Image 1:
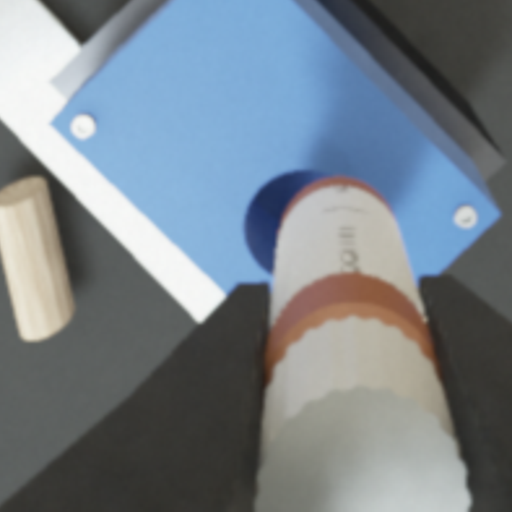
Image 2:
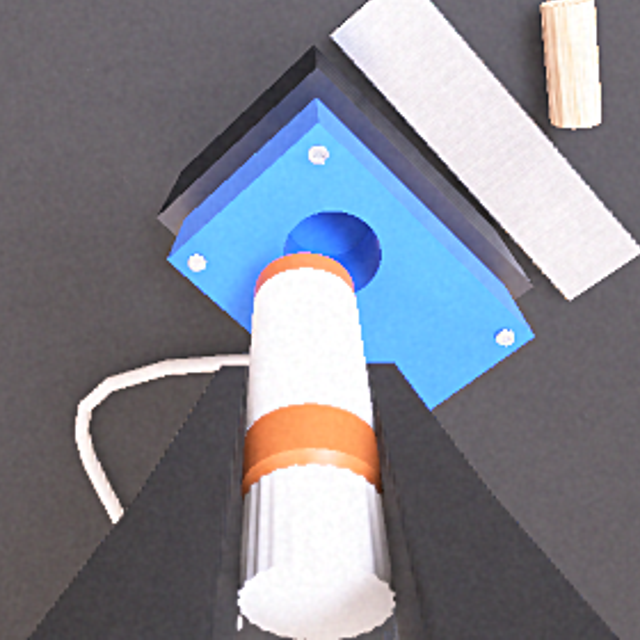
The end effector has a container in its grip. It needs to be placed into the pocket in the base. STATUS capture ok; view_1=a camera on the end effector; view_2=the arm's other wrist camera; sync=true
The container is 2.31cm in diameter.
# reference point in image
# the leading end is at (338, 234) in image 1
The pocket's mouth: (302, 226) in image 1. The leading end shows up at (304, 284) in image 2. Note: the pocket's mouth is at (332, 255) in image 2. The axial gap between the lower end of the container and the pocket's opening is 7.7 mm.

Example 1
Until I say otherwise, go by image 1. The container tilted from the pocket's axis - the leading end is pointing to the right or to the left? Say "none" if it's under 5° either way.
none

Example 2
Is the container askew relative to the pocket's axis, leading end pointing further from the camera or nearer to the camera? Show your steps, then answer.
If it were straight, the container would be seen about 34° from end-on
It's seen about 24° from end-on
Its tail end leans 34 - 24 = 10° nearer to the camera, so its leading end points further from the camera
=> Further

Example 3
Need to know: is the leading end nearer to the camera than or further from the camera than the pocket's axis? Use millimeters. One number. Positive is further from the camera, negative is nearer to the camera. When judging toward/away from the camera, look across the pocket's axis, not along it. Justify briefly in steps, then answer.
Image 1: leading end at (338, 234), pocket at (302, 226)
Image 2: leading end at (304, 284), pocket at (332, 255)
Let g be the gap along the axis, d the offset away from image 1's camera, and s the offset to the right in image 1
s ≈ 7.2 mm
In image 1 it looks 1.6 mm out along the axis: 0.54 g + 0.84 d - 0.04 s = 1.6
In image 2 it looks 6.2 mm out along the axis: 0.53 g - 0.85 d - 0.04 s = 6.2
Solving: g = 7.8 mm, d = -2.8 mm
=> -2.8
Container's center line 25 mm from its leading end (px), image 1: (345, 308)
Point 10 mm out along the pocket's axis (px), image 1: (302, 259)
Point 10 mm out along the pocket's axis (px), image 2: (334, 279)
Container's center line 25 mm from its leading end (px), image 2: (307, 380)
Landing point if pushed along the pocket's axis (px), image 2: (303, 266)
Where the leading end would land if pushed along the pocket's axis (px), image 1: (336, 211)

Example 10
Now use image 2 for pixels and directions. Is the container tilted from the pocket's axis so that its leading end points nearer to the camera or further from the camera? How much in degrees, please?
Nearer, 10°

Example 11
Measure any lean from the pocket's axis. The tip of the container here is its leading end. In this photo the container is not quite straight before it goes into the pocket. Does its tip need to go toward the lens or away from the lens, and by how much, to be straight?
Away from the lens, 10°
